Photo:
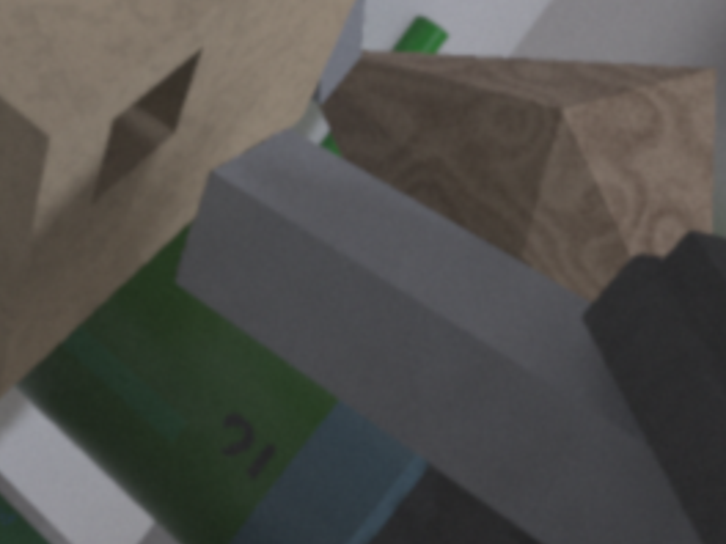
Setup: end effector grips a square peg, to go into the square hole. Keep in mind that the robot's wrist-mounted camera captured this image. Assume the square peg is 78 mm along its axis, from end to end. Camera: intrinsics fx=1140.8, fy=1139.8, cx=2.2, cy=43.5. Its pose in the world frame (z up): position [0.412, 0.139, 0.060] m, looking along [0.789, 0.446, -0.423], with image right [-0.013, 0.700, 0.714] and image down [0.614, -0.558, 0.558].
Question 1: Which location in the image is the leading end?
[227, 200]
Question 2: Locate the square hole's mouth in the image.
[146, 126]
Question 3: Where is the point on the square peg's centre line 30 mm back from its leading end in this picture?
[523, 390]
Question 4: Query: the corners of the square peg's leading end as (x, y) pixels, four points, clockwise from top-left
[209, 171], [277, 131], [243, 226], [176, 271]
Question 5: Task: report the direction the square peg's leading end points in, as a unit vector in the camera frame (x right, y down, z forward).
[-0.71, -0.45, 0.54]
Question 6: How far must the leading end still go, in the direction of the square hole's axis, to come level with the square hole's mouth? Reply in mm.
11.0 mm
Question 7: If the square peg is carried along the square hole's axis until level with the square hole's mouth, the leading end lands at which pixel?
[141, 134]
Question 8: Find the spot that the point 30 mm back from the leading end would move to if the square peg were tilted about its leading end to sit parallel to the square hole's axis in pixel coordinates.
[506, 416]
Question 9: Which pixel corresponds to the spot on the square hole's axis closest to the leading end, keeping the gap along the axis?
[233, 193]
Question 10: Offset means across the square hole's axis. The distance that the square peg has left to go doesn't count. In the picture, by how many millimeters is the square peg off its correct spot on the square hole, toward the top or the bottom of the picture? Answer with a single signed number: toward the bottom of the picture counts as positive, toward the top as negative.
+0.9 mm
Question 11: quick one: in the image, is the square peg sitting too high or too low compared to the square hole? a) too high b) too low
b
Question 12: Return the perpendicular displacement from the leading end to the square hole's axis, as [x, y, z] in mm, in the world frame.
[-0.5, 0.7, 0.0]
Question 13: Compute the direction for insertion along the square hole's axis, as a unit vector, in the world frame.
[0.00, 0.00, -1.00]
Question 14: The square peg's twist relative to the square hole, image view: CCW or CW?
CW
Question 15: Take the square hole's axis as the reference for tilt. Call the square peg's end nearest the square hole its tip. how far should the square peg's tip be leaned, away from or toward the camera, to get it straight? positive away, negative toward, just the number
-8°
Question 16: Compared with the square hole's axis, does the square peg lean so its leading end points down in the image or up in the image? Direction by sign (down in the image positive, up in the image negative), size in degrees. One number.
+5
